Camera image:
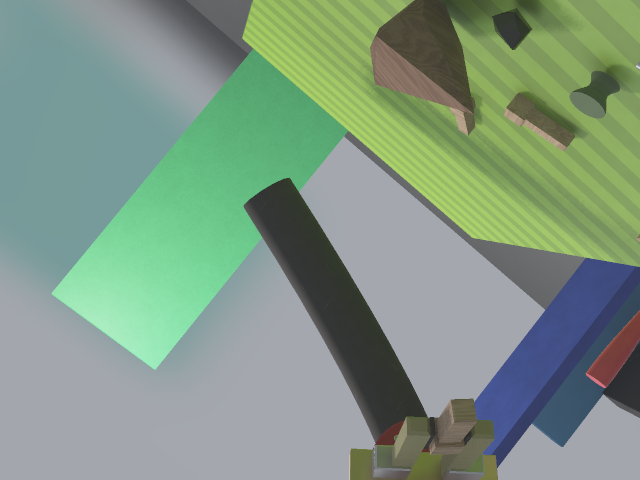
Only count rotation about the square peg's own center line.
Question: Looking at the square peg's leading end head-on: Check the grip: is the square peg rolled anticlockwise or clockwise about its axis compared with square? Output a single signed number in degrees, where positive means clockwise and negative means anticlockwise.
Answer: -4.9
